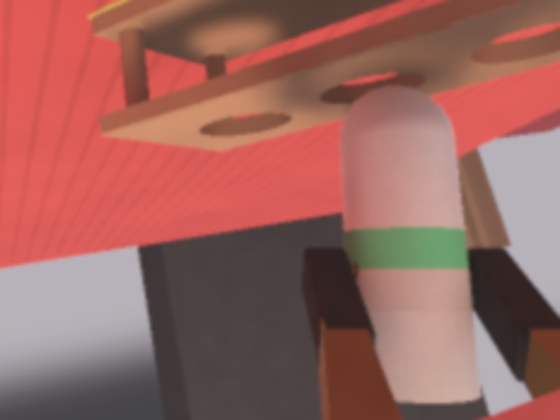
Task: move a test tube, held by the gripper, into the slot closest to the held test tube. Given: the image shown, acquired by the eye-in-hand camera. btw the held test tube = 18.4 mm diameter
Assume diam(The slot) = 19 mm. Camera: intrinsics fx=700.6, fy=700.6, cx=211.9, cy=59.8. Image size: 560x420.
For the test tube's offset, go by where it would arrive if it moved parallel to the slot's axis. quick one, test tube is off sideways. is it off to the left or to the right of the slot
to the right
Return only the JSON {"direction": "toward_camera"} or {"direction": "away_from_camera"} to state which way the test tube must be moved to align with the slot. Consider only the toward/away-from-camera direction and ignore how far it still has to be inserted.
{"direction": "away_from_camera"}
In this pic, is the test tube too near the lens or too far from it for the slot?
Too near
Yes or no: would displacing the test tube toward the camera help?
No
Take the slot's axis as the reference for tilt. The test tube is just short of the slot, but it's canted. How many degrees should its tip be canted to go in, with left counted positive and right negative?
+7°
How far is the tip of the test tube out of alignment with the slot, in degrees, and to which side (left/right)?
7 degrees, right
